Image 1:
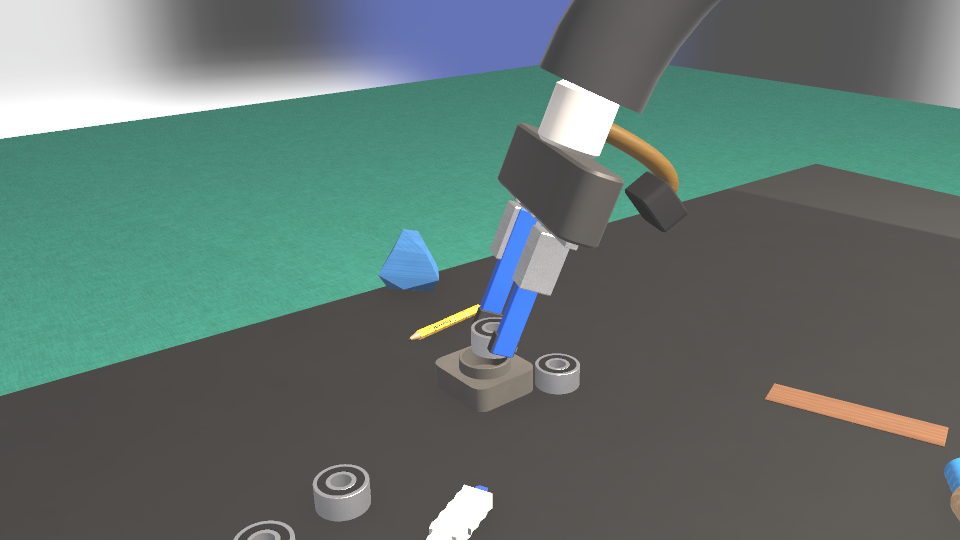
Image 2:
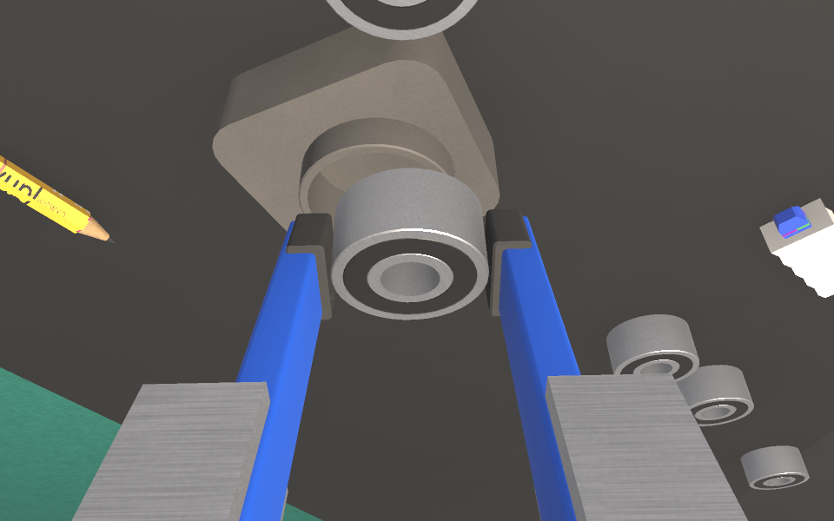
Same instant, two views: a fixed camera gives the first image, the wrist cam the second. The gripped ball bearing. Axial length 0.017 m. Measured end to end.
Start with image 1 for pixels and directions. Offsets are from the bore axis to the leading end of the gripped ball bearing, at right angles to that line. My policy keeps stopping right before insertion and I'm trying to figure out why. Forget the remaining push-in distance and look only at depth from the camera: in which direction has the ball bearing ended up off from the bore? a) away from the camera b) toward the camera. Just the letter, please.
b

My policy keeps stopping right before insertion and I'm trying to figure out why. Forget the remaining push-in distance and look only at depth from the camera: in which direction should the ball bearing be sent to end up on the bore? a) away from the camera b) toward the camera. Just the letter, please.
a

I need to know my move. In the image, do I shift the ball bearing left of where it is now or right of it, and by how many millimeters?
Left of it, 7 mm
